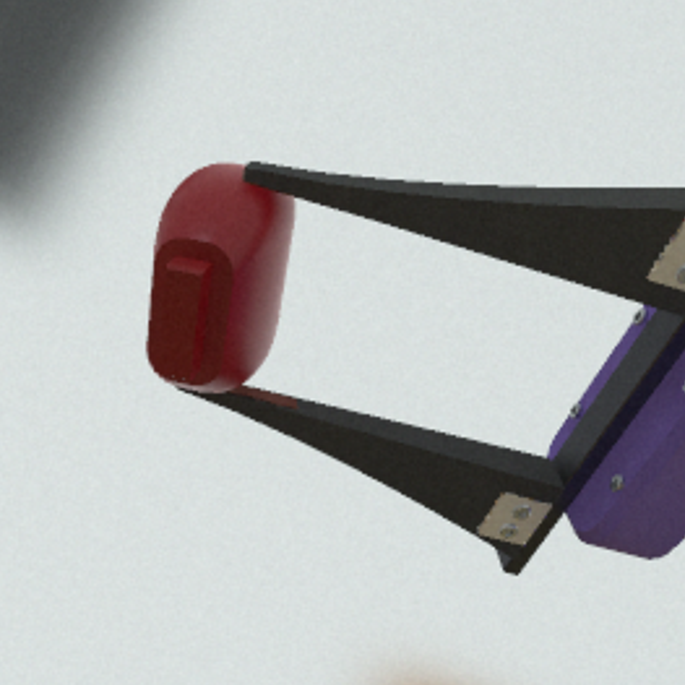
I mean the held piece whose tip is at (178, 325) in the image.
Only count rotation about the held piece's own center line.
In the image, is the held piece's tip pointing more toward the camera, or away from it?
toward
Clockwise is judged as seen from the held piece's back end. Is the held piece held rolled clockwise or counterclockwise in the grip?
clockwise
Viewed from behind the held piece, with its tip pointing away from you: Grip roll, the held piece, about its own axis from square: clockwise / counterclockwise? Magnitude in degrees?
clockwise, 13 deg
